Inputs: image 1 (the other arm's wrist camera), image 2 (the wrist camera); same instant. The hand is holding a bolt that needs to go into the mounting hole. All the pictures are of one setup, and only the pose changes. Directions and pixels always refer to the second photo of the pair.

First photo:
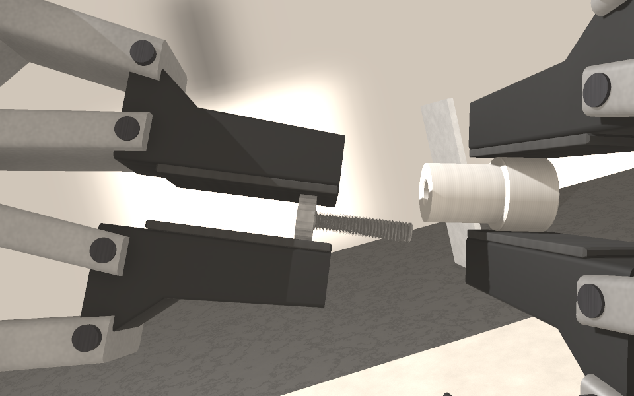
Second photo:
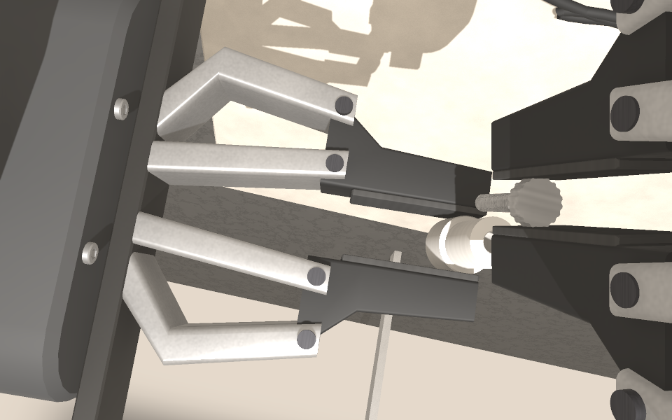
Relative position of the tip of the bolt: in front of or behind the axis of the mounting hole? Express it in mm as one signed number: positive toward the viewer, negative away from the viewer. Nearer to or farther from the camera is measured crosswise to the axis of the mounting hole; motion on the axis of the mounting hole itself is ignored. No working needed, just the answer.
+3
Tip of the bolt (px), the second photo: (482, 202)
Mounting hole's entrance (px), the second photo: (494, 242)

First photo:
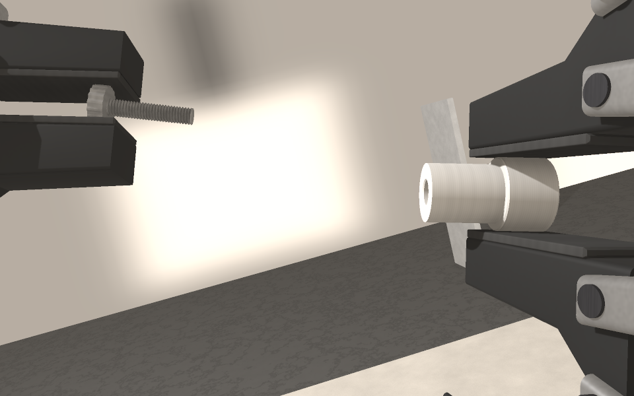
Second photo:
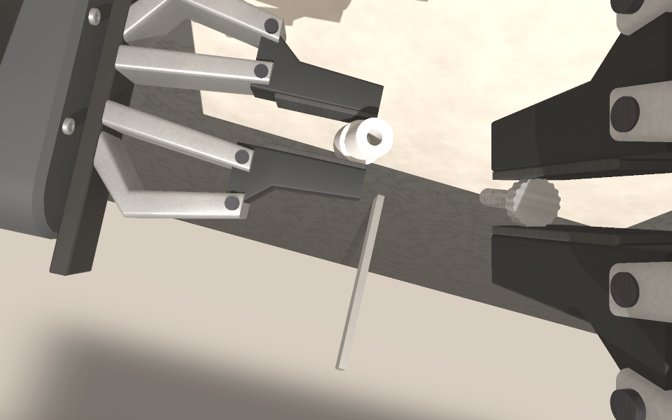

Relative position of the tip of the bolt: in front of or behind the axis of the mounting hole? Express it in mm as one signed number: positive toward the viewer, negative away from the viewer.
-7

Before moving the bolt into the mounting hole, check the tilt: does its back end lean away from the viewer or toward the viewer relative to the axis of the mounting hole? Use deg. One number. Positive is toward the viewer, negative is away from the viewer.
+5
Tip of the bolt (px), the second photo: (487, 196)
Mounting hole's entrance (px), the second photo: (374, 137)

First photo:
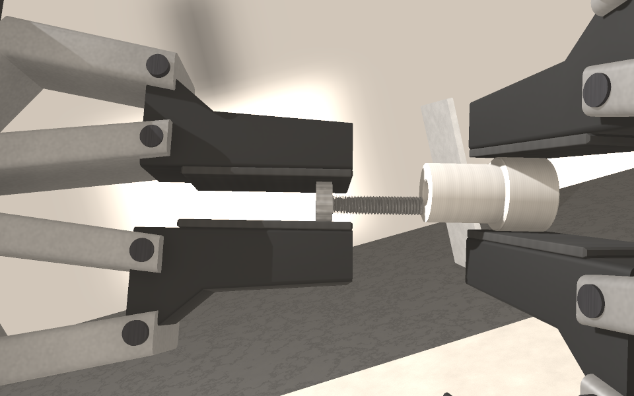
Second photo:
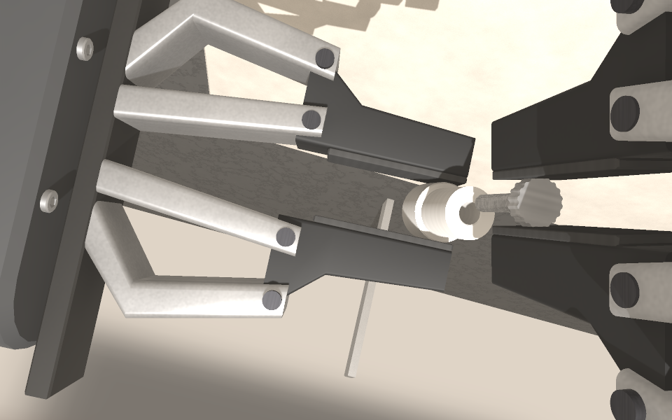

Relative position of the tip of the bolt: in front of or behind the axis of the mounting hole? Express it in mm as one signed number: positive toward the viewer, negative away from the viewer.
-3

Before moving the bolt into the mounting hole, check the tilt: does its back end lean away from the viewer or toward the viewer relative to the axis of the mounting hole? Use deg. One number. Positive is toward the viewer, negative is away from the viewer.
0
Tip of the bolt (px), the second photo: (482, 203)
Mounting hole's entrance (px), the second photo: (470, 213)

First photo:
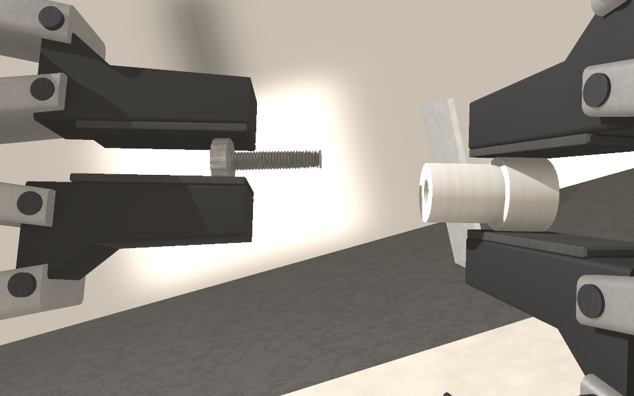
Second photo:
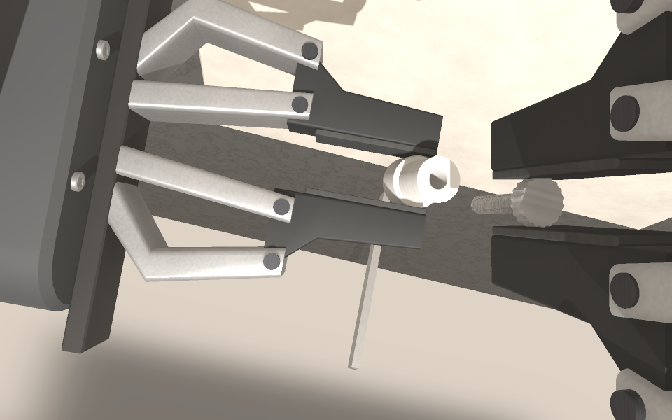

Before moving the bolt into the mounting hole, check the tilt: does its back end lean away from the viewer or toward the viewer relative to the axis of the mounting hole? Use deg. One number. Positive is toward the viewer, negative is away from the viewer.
-4
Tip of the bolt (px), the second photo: (478, 204)
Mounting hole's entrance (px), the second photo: (438, 179)
